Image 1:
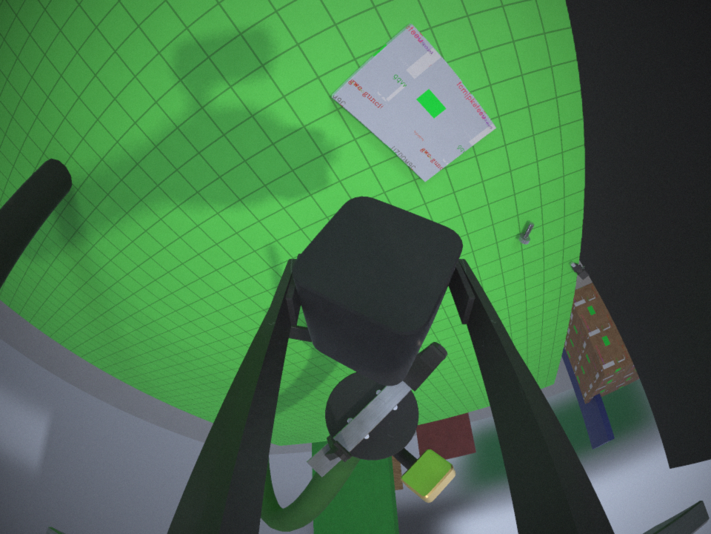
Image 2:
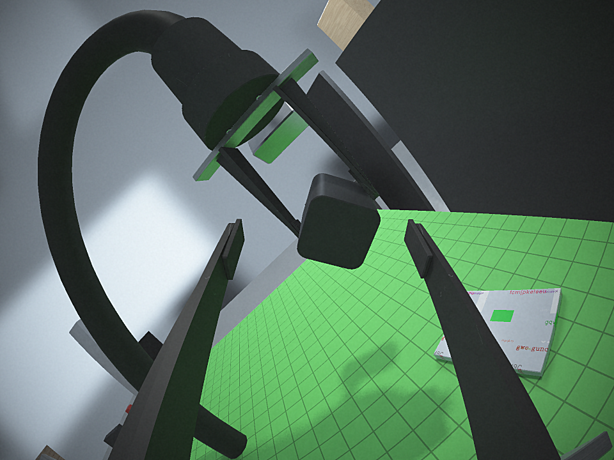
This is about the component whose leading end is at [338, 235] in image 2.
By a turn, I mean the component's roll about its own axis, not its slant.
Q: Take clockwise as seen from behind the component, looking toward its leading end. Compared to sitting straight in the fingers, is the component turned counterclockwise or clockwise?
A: clockwise

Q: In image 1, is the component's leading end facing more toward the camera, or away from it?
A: away
